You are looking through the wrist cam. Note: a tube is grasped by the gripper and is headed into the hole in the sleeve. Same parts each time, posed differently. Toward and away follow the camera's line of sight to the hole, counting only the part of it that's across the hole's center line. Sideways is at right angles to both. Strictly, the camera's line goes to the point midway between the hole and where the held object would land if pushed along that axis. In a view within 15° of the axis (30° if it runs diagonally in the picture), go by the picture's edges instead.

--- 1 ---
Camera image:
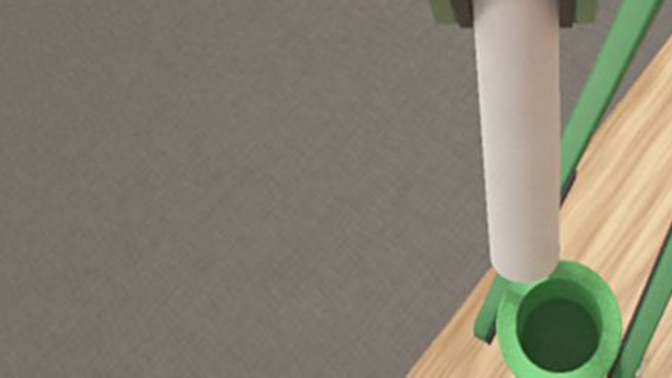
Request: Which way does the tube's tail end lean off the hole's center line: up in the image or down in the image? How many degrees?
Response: Up, 29 degrees
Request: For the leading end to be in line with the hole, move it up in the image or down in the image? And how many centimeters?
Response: Down, 1.15 cm
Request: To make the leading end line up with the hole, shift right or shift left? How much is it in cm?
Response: Right, 0.60 cm
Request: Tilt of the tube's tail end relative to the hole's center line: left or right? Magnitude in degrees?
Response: 0 degrees
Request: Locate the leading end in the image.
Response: (525, 253)
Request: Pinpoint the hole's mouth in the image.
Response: (559, 324)
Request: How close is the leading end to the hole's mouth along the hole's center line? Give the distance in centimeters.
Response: Hard to tell from nearly end-on: roughly 0.00 to 0.70 cm. A side view would settle it.

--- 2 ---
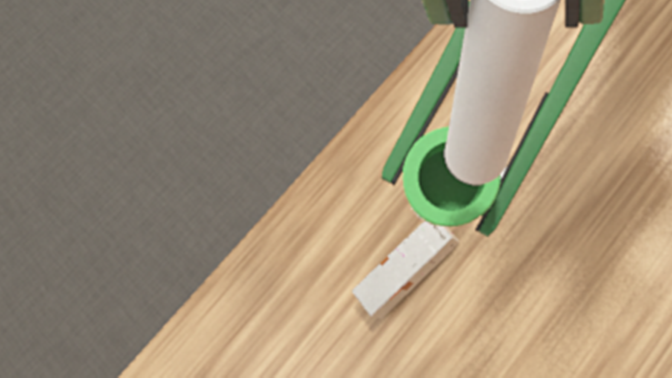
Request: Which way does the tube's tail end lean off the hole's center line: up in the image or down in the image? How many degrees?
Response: Up, 18 degrees
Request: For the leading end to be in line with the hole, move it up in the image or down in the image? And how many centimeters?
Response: Down, 0.26 cm
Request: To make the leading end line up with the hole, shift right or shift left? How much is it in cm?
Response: Left, 0.38 cm
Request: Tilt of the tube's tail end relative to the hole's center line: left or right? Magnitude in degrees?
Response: Right, 2 degrees
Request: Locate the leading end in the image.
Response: (477, 153)
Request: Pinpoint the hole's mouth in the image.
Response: (452, 175)
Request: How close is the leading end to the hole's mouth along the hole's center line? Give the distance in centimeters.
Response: Hard to tell from nearly end-on: roughly 1.20 to 3.20 cm. A side view would settle it.

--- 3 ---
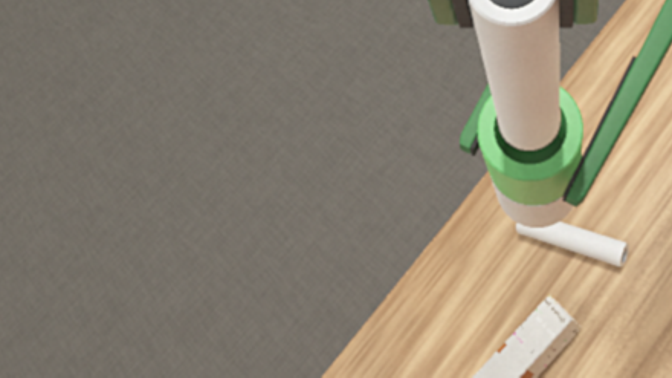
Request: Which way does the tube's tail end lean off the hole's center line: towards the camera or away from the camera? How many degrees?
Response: 0 degrees
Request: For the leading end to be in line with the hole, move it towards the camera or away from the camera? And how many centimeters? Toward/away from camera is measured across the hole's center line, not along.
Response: 0.00 cm
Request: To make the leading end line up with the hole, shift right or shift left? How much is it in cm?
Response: 0.00 cm
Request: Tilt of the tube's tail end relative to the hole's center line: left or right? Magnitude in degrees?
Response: 0 degrees
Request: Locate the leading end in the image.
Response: (529, 119)
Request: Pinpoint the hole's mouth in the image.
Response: (530, 127)
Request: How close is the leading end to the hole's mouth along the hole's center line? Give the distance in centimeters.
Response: 0.58 cm

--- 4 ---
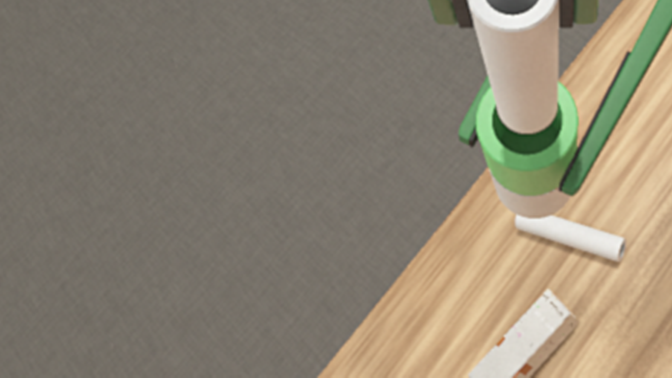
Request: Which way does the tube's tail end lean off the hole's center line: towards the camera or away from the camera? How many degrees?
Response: Towards, 4 degrees
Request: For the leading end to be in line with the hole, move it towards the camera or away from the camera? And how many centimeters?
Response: Towards, 0.02 cm
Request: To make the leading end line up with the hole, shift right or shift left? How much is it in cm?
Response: Left, 0.05 cm
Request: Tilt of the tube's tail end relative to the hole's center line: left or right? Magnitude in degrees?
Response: 0 degrees
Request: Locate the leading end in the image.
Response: (527, 102)
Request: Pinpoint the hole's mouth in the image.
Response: (527, 119)
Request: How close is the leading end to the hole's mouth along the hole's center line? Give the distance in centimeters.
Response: 1.06 cm

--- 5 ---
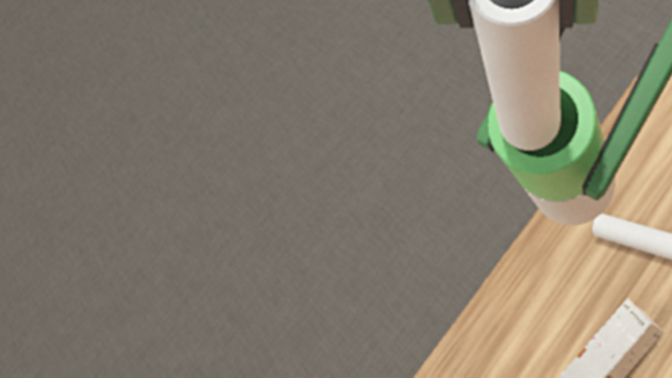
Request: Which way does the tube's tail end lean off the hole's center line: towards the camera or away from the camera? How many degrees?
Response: Towards, 4 degrees
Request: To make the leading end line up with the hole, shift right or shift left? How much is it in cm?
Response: Right, 0.21 cm
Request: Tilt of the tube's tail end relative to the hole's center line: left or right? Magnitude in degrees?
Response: Right, 6 degrees
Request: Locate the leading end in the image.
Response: (529, 119)
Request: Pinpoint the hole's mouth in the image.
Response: (541, 119)
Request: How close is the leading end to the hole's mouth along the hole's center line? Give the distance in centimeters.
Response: 0.10 cm

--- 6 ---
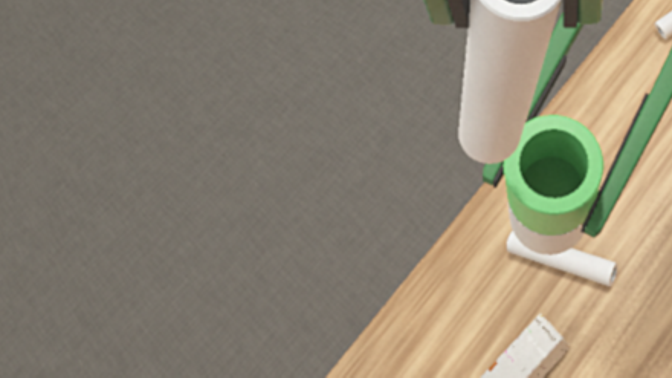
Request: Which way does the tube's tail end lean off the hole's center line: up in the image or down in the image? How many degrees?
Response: Up, 2 degrees
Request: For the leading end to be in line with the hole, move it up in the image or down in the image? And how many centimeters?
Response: Down, 0.10 cm
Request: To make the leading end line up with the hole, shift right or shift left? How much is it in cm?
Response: Right, 1.33 cm
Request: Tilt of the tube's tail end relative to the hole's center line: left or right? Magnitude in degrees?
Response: Right, 6 degrees
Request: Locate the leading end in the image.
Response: (490, 132)
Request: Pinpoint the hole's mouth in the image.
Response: (553, 162)
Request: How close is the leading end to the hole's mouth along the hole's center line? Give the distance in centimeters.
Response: Hard to tell from nearly end-on: roughly 0.40 to 2.40 cm. A side view would settle it.
